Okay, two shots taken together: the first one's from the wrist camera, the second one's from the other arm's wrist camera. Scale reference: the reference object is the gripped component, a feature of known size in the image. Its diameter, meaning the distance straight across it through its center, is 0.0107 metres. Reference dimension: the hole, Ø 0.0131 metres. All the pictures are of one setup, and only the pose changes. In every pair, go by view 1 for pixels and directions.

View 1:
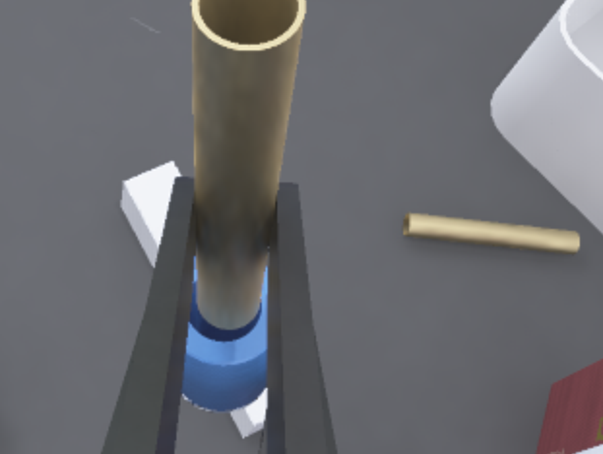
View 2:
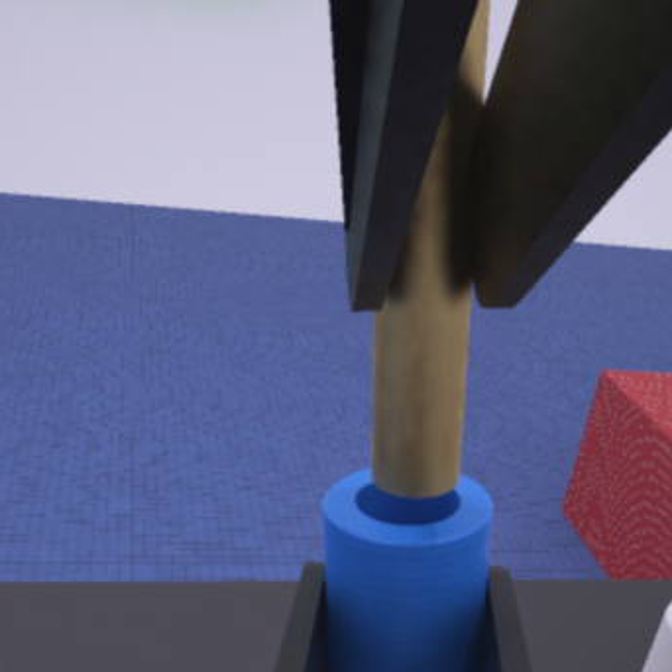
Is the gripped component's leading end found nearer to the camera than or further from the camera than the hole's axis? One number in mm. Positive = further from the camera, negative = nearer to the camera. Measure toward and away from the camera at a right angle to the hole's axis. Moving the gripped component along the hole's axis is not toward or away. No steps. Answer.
0
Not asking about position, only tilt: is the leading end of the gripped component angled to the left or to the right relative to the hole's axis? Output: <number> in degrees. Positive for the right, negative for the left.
0
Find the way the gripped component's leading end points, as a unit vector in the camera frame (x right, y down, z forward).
[0.02, 0.46, 0.89]

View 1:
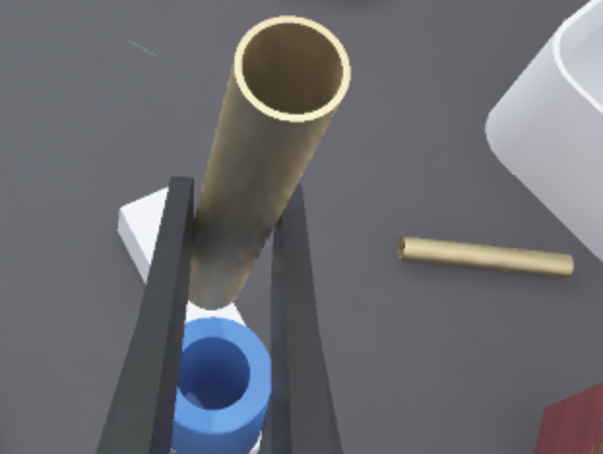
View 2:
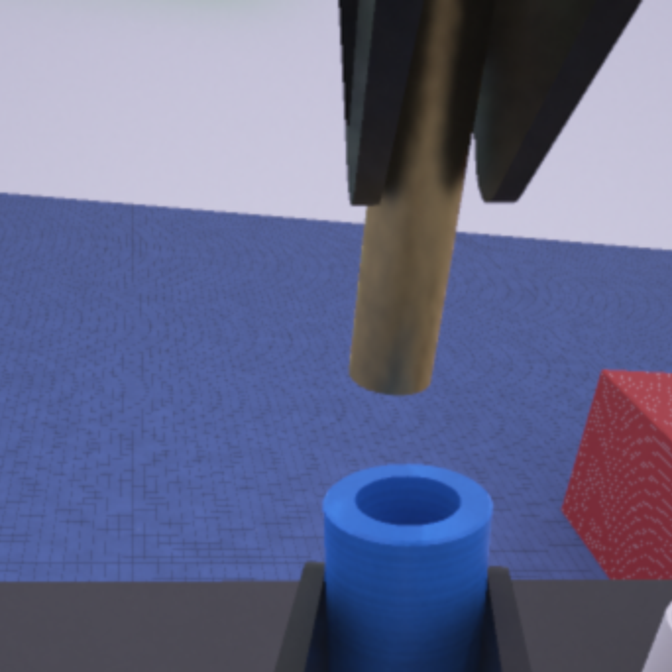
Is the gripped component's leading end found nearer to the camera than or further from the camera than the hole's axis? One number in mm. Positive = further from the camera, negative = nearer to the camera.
+13
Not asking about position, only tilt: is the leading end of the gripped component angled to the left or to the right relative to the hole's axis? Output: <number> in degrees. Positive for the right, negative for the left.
-5
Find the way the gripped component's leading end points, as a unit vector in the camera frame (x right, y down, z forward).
[-0.07, 0.34, 0.94]
